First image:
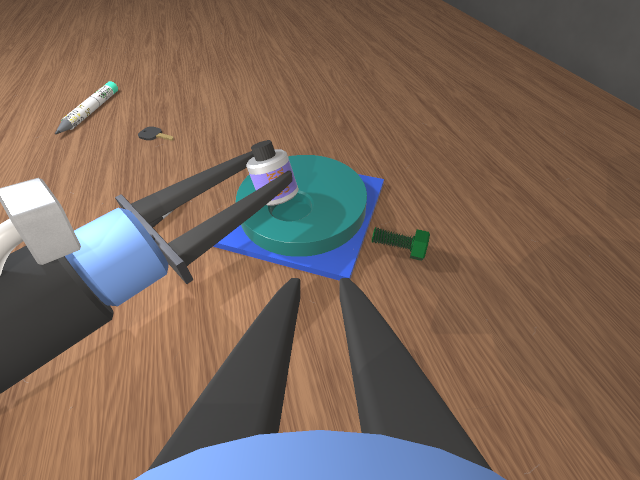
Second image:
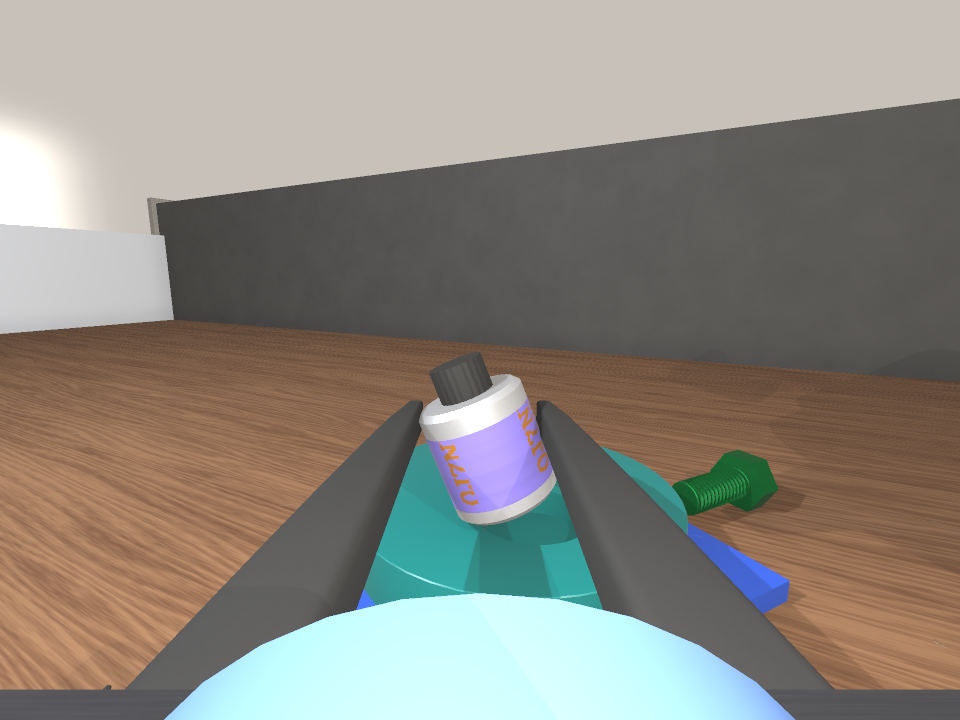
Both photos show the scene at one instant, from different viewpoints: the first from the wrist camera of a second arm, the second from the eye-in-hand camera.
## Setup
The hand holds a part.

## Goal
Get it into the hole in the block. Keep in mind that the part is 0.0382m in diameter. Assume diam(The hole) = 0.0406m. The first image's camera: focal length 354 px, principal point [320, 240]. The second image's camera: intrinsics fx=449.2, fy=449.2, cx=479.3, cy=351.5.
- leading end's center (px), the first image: [279, 196]
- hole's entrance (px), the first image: [290, 204]
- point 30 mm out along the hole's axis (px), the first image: [288, 180]
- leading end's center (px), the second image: [508, 495]
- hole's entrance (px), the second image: [532, 509]
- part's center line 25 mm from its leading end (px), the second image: [483, 433]
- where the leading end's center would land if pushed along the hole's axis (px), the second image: [508, 516]
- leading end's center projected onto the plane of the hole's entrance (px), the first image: [280, 202]
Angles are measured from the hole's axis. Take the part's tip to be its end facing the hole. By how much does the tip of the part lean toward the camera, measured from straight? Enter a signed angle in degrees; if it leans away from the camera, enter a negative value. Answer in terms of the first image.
18°
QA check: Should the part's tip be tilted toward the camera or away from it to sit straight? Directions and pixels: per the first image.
The tip should be tilted 18° away from the camera.
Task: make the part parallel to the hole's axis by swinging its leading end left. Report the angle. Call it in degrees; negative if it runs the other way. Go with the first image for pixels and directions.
11
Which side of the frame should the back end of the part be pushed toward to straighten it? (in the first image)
Right
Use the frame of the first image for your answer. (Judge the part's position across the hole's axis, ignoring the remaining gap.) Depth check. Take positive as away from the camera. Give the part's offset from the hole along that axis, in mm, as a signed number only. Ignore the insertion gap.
+4.9
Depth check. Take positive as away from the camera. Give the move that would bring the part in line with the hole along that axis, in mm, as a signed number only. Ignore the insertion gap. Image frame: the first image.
-4.9
